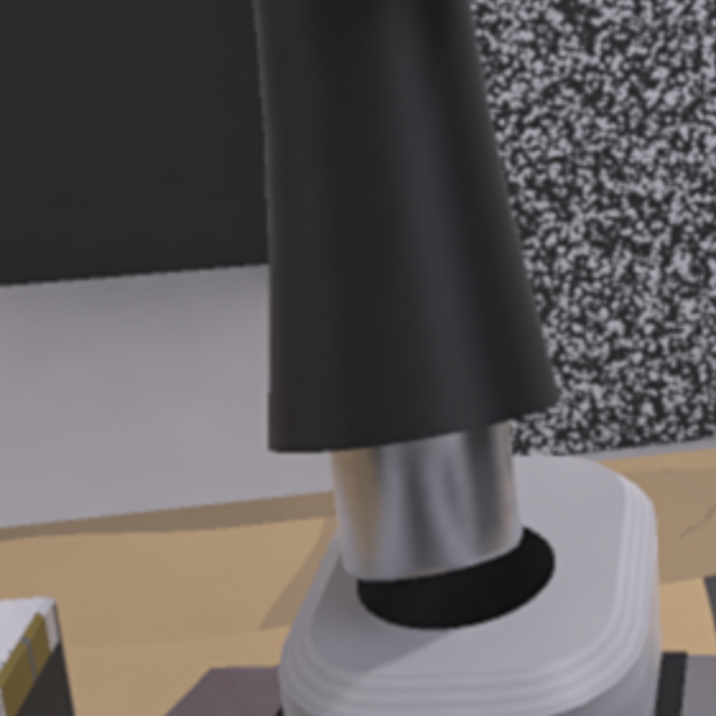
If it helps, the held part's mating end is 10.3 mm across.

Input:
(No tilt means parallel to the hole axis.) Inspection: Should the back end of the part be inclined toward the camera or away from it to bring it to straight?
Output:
The back end should be inclined 20° toward the camera.
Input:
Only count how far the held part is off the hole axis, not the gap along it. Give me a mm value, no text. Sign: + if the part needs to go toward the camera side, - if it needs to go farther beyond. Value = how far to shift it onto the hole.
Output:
-1.5
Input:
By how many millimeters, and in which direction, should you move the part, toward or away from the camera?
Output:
1.5 mm away from the camera
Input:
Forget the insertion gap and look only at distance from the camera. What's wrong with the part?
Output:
Too close to the camera.
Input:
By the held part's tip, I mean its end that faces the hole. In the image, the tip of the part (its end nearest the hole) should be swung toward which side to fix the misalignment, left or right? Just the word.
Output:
left
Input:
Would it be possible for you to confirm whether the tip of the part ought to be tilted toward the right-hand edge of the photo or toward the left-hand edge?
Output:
It ought to be tilted toward the left-hand edge.
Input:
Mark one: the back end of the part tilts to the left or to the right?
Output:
left
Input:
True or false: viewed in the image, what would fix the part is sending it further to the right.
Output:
True
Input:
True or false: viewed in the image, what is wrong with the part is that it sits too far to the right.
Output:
False
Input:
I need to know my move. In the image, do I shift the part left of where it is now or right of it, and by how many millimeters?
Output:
Right of it, 1.2 mm
